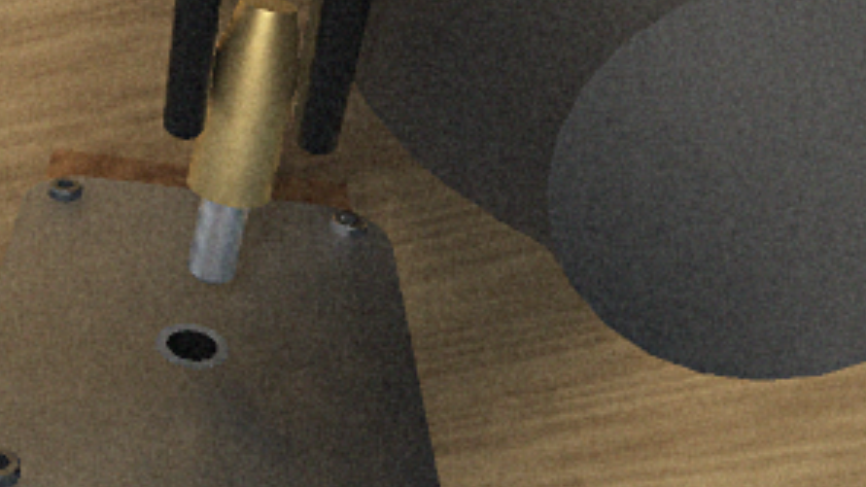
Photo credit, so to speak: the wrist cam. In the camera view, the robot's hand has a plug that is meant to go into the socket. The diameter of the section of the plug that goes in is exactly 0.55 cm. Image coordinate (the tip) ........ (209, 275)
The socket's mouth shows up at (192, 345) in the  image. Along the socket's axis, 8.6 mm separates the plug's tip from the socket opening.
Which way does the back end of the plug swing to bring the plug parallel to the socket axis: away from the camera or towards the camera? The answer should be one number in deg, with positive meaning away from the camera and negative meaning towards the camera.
-4

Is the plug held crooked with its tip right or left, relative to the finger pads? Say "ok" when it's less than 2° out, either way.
Left

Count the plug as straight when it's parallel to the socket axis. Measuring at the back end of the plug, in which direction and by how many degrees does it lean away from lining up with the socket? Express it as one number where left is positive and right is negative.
-5°

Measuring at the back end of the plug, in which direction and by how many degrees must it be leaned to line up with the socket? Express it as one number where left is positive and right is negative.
+5°

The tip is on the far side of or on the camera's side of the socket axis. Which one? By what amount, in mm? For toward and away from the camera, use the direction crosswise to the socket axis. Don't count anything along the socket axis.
Far side, 1 mm

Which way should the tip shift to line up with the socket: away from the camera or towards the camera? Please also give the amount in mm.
Towards, 1 mm
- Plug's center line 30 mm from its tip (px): (263, 29)
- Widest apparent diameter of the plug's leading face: 34 px
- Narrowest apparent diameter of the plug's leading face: 16 px
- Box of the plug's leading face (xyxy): [192, 266, 225, 284]
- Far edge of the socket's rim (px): (193, 330)
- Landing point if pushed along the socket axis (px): (201, 340)
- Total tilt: 7°
